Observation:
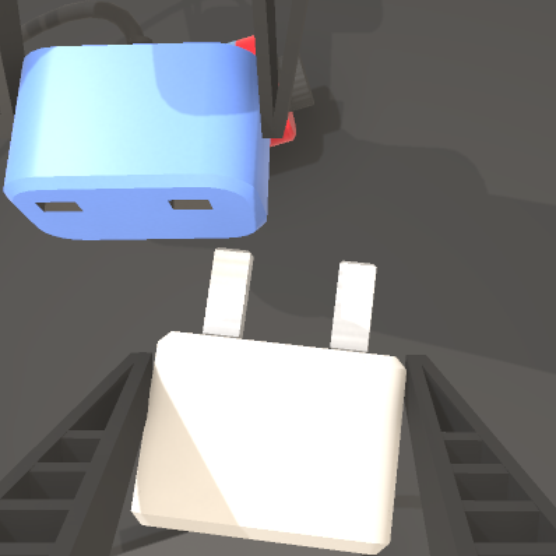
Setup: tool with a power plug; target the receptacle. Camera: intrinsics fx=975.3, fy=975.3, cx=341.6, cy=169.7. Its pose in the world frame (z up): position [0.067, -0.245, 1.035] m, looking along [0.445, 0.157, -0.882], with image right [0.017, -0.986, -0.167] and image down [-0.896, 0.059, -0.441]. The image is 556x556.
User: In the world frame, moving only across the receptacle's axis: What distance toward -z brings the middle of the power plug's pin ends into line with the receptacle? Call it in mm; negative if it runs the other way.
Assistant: -18
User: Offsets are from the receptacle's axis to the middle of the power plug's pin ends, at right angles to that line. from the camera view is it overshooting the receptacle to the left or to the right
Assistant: to the right
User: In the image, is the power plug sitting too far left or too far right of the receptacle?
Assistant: Right
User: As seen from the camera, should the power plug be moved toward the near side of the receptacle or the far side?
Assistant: near
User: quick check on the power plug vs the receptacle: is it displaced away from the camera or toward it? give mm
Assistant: away from the camera, 9 mm
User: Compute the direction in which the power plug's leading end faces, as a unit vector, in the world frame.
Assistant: [0.97, -0.13, 0.19]
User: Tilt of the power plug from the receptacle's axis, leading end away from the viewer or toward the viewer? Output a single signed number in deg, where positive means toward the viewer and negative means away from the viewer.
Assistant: +10
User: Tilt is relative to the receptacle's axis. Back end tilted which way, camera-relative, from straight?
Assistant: Away from the camera.
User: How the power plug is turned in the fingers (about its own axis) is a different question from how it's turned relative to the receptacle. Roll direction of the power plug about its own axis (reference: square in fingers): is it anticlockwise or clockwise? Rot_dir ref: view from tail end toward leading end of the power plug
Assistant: anticlockwise
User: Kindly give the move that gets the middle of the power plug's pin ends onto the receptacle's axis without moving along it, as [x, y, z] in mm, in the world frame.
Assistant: [-1.0, 25.2, 17.8]
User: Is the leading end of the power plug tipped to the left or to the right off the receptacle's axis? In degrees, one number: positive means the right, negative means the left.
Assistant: +5
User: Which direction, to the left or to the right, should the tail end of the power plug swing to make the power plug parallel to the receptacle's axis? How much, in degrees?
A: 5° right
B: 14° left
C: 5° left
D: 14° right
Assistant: A
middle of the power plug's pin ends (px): (296, 257)
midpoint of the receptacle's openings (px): (124, 205)
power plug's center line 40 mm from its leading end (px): (266, 494)
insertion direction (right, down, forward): [0.01, -0.92, 0.39]
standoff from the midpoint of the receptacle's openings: 4 mm
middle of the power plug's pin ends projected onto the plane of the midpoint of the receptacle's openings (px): (297, 233)
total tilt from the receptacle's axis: 11°
